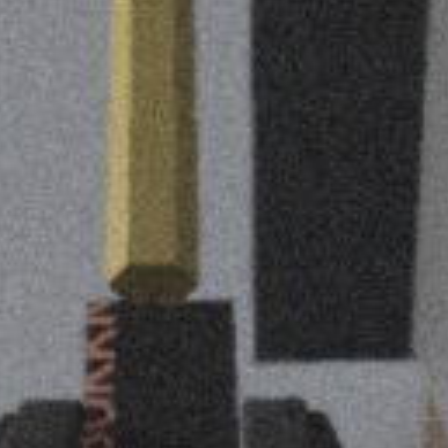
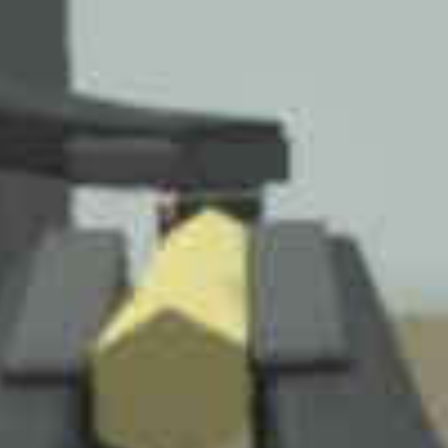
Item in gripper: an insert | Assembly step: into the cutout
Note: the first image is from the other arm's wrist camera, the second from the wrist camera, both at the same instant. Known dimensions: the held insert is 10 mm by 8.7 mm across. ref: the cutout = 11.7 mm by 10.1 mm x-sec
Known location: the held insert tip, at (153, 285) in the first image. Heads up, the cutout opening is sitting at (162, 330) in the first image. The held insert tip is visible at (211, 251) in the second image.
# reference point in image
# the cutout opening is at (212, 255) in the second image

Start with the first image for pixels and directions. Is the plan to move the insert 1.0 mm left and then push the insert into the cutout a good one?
No. That move goes the wrong way. Shift the insert 1.0 mm right. Then guide it straight in.
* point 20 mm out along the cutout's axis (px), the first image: (162, 176)
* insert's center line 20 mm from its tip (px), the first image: (153, 137)
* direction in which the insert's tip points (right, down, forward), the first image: [0.03, 0.89, -0.46]
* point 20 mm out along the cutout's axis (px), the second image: (207, 273)
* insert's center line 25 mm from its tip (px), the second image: (205, 274)
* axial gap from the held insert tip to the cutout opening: 5.6 mm
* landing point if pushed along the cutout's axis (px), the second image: (212, 247)
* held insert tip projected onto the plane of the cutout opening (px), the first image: (153, 330)
